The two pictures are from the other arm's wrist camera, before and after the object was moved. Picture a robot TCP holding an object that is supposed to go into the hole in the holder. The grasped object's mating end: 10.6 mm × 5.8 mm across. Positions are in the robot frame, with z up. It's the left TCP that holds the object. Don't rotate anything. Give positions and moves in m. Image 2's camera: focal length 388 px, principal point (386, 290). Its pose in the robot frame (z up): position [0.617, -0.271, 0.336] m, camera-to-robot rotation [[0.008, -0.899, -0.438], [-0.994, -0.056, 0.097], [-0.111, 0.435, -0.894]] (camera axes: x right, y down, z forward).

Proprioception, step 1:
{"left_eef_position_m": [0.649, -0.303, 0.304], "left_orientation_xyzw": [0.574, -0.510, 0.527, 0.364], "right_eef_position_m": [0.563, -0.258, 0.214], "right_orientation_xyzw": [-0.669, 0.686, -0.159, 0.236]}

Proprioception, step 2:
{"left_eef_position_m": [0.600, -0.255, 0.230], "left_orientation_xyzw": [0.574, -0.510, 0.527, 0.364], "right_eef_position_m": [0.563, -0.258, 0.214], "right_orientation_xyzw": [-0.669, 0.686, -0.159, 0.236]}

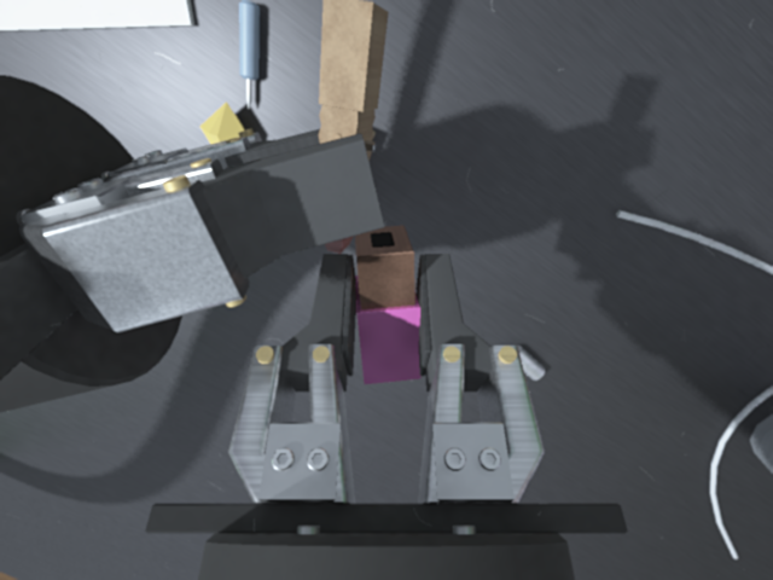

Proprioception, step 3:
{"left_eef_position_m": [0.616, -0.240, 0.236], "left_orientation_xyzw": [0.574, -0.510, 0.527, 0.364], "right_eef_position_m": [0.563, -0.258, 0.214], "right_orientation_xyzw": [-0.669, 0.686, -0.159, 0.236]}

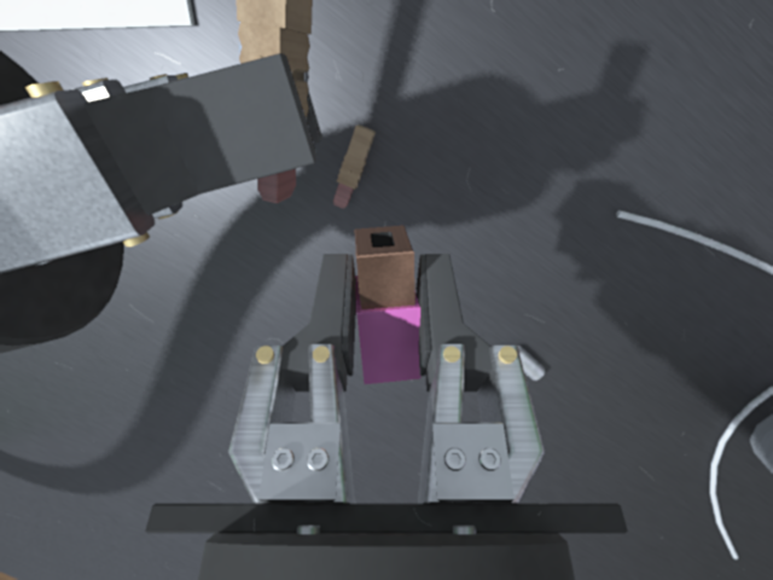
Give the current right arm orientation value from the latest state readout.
[-0.669, 0.686, -0.159, 0.236]
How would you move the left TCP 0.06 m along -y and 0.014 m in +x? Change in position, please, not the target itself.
[0.014, -0.060, 0.000]
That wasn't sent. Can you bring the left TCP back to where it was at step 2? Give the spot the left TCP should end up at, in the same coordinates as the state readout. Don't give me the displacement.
[0.600, -0.255, 0.230]
